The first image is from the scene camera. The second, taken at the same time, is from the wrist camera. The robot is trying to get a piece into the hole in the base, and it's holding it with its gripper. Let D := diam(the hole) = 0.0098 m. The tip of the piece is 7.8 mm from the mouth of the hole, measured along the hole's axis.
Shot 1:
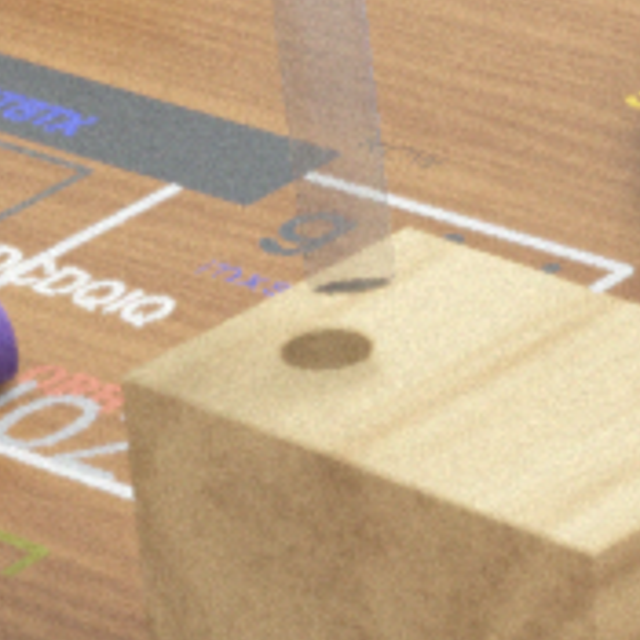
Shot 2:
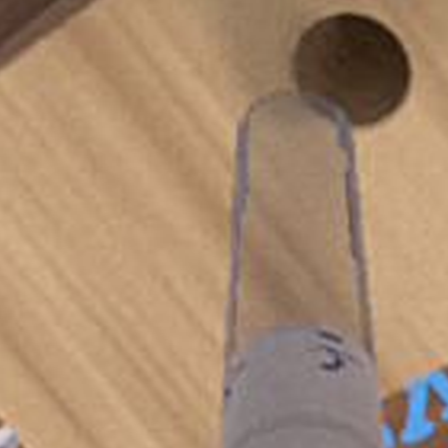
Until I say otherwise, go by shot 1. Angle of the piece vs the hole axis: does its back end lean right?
No
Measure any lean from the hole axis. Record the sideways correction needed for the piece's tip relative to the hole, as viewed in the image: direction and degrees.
Left, 2°
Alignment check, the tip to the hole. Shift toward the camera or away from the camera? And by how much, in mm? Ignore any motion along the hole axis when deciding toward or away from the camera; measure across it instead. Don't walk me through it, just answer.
Away, 2.3 mm
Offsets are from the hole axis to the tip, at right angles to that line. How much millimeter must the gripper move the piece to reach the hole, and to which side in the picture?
3.2 mm to the left
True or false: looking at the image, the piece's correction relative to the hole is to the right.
False
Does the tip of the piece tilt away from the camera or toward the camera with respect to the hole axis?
Toward
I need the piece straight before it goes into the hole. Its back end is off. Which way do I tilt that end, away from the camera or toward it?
Toward the camera.
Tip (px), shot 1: (352, 286)
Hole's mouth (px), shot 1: (326, 347)
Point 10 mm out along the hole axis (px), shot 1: (319, 260)
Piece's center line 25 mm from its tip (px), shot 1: (323, 45)
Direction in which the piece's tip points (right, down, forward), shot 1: [0.11, 0.97, 0.20]
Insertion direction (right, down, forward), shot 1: [0.05, 0.89, 0.45]
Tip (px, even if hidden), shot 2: (294, 139)
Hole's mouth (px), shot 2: (350, 72)
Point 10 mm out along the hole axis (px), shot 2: (320, 119)
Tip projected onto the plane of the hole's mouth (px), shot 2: (318, 101)
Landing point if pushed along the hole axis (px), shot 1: (357, 354)
